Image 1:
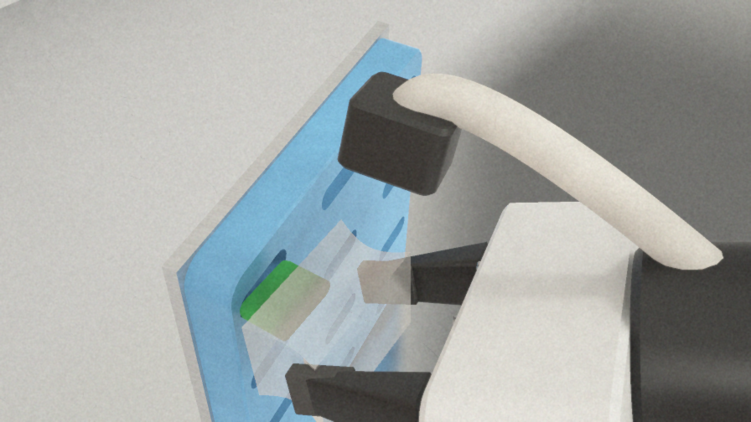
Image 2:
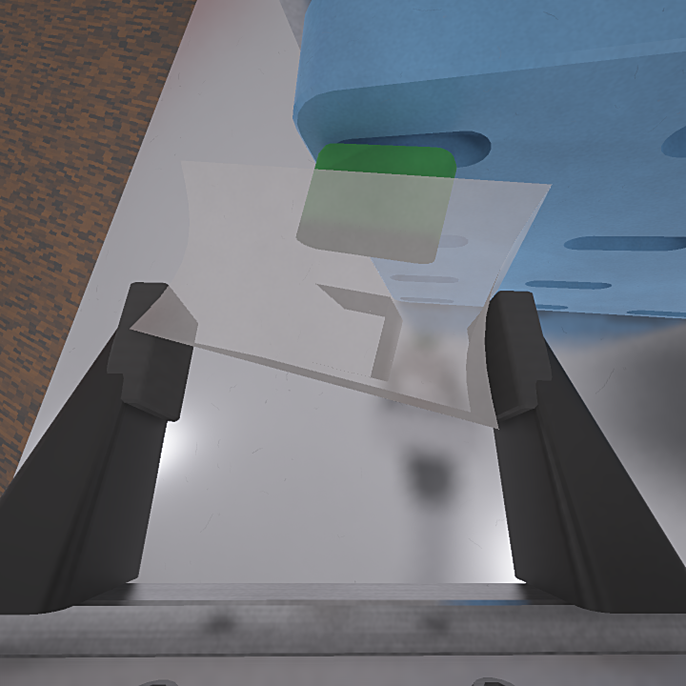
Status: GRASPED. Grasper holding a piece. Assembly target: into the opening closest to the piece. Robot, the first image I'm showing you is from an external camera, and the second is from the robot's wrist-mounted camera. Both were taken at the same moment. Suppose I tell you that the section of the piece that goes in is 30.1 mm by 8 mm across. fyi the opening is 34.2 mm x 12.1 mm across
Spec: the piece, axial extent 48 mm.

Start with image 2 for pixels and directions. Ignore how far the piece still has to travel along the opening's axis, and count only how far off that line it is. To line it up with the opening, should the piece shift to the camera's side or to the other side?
the other side

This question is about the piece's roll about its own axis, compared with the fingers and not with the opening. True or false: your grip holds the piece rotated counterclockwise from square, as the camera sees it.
True

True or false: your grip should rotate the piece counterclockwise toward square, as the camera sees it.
False

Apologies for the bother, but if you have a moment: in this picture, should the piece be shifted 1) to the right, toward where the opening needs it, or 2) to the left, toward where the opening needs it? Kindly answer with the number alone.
1

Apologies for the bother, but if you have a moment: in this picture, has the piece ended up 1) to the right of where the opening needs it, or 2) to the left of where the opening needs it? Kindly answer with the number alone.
2

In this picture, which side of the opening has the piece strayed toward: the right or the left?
It has strayed toward the left.

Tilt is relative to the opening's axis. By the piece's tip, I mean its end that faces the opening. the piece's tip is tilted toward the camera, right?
no

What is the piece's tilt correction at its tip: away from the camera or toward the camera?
The tip needs 2° toward the camera.

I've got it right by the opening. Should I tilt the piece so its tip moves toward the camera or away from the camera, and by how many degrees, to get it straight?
Tip toward the camera, 2°

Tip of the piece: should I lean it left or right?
Left.

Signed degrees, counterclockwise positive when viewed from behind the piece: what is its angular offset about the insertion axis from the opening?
+2
